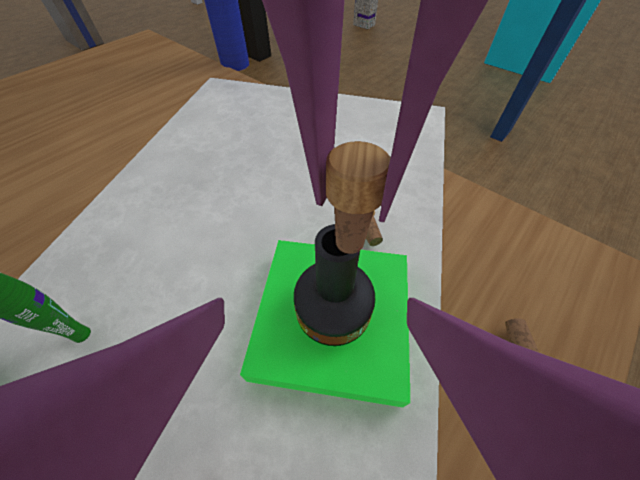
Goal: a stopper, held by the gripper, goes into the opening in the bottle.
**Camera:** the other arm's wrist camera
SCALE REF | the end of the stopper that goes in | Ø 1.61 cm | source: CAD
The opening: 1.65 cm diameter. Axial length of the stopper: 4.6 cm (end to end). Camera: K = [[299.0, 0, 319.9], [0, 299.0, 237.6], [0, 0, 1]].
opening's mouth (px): (338, 242)
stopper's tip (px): (350, 242)
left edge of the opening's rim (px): (321, 240)
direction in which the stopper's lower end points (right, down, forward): [0.01, 0.64, 0.77]
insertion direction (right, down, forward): [0.01, 0.59, 0.81]
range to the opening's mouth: 14.7 cm
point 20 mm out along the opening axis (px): (339, 215)
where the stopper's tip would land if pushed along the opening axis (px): (348, 252)
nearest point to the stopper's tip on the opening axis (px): (338, 232)
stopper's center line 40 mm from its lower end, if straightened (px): (358, 176)
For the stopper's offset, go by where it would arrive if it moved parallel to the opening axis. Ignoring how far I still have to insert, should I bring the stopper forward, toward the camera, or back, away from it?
I should bring it back.
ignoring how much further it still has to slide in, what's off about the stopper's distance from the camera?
it's too close
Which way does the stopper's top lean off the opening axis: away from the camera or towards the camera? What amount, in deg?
away, 3 degrees
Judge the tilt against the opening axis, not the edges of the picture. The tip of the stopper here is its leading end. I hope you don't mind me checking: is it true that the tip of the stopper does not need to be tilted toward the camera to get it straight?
Yes
